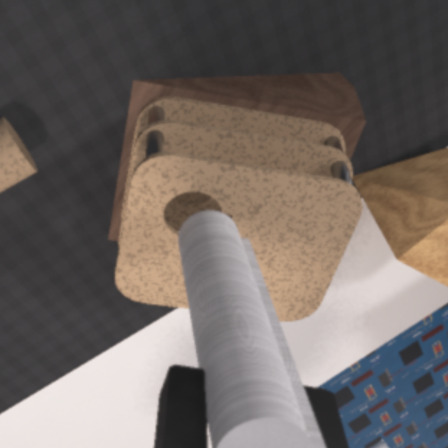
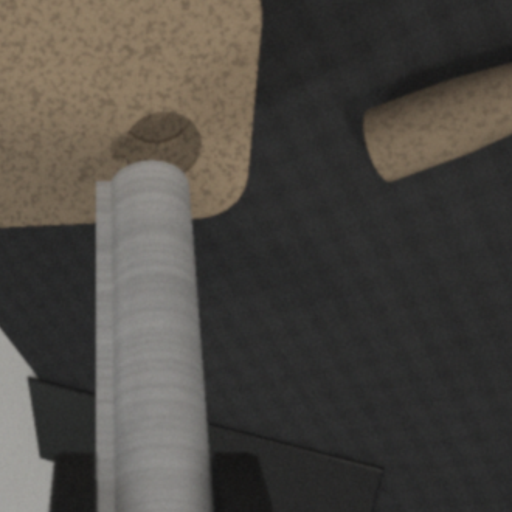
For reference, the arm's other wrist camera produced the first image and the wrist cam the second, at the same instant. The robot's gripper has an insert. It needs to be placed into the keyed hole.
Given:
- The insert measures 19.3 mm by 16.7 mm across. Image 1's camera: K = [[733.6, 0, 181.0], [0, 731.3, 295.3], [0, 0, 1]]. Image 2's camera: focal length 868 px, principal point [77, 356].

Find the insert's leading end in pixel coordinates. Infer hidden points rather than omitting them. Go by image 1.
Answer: [208, 238]
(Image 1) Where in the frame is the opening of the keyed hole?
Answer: [192, 215]
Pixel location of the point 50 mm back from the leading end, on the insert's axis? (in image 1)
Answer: [233, 336]
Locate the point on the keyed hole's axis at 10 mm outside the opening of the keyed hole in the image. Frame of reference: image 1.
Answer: [193, 237]
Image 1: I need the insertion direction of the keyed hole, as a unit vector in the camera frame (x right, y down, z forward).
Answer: [0.00, -0.69, 0.72]
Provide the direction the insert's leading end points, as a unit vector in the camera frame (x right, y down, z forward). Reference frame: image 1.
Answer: [-0.07, -0.49, 0.87]
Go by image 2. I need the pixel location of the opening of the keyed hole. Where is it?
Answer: [162, 147]
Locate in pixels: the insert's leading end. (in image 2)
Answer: [149, 189]
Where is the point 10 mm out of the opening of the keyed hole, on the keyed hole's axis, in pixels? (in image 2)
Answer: [165, 171]
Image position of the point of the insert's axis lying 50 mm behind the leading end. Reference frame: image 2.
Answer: [157, 399]
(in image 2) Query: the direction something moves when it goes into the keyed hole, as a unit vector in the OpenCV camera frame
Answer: [0.00, -0.68, 0.73]
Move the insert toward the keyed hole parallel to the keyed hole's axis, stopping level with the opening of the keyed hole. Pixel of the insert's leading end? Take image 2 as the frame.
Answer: [145, 158]
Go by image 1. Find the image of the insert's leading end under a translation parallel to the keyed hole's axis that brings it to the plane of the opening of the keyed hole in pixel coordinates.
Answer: [207, 210]
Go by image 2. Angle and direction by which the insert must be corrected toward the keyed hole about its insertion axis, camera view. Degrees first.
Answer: 3° counterclockwise
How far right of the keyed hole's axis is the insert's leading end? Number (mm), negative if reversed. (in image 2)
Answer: -3.9
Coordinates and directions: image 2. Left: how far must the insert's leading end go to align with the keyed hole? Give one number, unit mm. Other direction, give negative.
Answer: -3.9
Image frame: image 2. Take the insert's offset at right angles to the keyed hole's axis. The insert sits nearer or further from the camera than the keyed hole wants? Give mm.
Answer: Further, 2.1 mm.
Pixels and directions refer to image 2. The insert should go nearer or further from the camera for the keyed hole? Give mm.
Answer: Nearer, 2.1 mm.
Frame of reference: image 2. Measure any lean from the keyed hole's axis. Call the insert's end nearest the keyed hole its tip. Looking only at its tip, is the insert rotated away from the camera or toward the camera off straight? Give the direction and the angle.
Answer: Toward the camera, 15°
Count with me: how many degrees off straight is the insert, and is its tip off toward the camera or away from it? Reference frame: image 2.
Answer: 15 degrees, toward the camera.
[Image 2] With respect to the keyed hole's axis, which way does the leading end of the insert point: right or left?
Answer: Right
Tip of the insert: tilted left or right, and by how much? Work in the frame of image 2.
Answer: Right by 3°
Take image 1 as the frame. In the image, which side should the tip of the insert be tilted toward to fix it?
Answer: Right
